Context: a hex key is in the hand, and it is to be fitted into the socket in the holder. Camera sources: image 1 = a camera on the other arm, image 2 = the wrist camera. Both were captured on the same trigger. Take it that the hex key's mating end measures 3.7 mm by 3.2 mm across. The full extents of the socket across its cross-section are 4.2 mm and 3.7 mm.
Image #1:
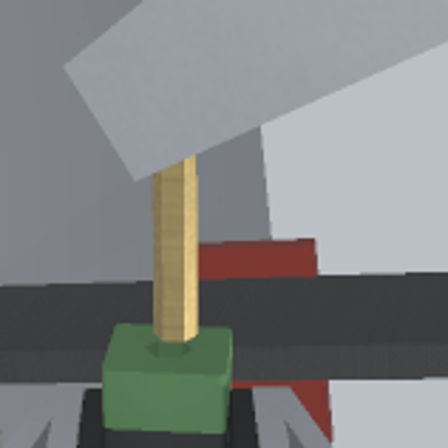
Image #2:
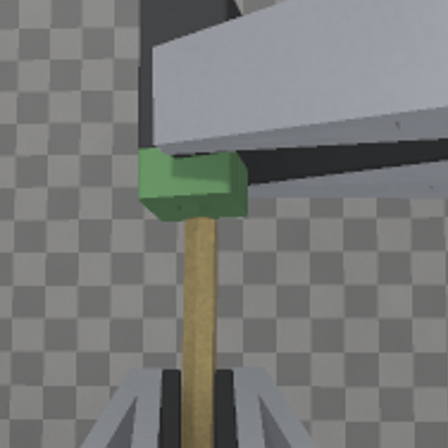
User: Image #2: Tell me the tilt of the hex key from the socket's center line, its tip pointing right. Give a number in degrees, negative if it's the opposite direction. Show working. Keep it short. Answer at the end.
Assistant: Tip at [201, 219]
20 mm back along its center line: [198, 405]
If it were straight, that would be at [203, 405]
The difference has a component of 4.5 px left
At about 9.55 px/mm, that's 4.5 / 9.55 = 0.5 mm
Its back end leans asin(0.5 / 20) = 1° that way, so its tip points right
So: 1
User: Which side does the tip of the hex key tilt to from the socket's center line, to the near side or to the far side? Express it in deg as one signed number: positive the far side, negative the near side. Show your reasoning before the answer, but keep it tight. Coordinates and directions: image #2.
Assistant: If it were straight, the hex key would be seen about 76° from end-on
It's seen about 77° from end-on
Its back end leans 77 - 76 = 1° to the far side, so its tip points to the near side
So: -1
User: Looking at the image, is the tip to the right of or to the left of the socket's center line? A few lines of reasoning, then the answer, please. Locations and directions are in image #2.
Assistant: Tip at [201, 219], socket at [194, 207]
Gap along the axis ≈ 1.6 mm
Pushed straight in, it lands at [201, 205]
Its miss has a component of 7.1 px right
Scale that way ≈ 9.13 px/mm
Offset = 7.1 / 9.13 = 0.8 mm
So: right
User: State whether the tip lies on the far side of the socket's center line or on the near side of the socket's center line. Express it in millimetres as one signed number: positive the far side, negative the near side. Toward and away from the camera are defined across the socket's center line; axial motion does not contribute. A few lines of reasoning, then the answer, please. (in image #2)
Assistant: Image #2: tip at [201, 219], socket at [194, 207]
Image #1: tip at [175, 336], socket at [169, 348]
Let g be the gap along the axis, d the offset away from image #2's camera, and s the offset to the right in image #2
s ≈ 0.8 mm
In image #2 it looks 1.3 mm out along the axis: 0.97 g + 0.26 d = 1.3
In image #1 it looks 0.5 mm across the axis (right is positive): -0.95 d - 0.32 s = 0.5
Solving: g = 1.6 mm, d = -0.8 mm
So: -0.8
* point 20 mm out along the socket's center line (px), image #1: [169, 129]
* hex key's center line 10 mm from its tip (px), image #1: [174, 227]
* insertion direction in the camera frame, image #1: [0.00, 0.95, 0.32]
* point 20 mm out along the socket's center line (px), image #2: [195, 390]
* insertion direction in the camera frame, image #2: [-0.01, -0.97, 0.24]
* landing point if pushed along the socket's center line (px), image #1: [175, 353]
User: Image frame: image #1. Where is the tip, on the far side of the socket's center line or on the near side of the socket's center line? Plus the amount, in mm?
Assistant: near side, 1.0 mm
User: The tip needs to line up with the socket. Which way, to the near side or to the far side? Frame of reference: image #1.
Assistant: far side
